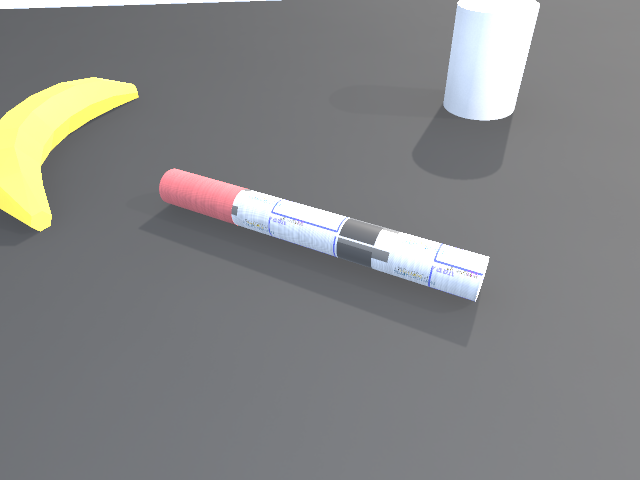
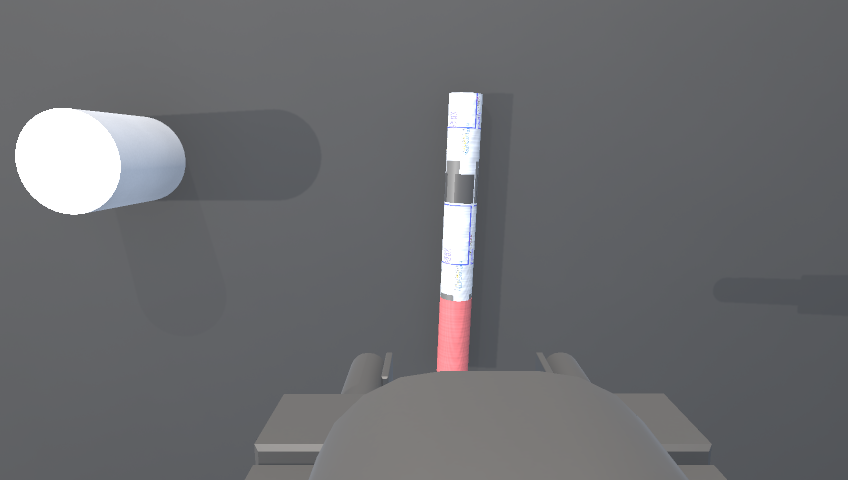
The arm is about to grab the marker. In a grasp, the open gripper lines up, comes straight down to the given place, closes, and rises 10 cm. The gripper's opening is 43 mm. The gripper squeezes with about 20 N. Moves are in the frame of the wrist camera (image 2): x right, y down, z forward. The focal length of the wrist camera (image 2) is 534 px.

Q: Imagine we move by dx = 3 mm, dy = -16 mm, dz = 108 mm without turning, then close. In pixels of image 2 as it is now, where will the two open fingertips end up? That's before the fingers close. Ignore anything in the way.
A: [411, 286] and [496, 286]

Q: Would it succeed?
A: Yes

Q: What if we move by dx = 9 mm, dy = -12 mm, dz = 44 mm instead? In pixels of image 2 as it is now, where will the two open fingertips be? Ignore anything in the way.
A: [424, 310] and [535, 309]

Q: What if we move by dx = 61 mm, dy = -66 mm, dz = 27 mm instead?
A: [570, 164] and [692, 163]

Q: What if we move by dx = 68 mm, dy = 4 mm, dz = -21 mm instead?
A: [646, 403] and [809, 403]

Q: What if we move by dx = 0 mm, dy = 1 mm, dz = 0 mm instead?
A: [392, 372] and [533, 372]
